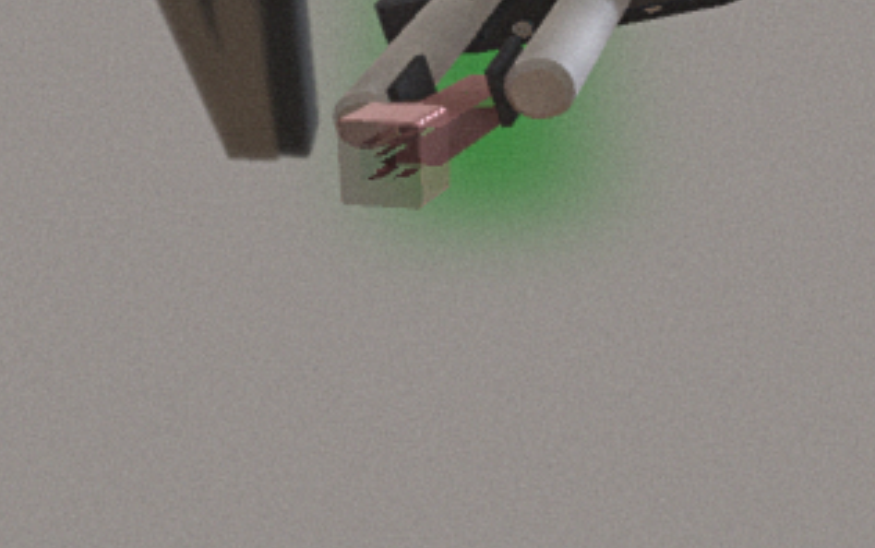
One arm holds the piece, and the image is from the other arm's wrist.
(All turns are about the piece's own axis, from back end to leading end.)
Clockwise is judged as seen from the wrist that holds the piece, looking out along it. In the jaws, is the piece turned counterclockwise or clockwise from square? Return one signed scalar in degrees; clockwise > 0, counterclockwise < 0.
-12
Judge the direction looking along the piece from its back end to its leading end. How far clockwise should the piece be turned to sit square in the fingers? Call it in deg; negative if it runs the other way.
12
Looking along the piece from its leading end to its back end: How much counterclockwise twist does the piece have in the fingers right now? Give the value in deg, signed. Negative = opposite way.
-12
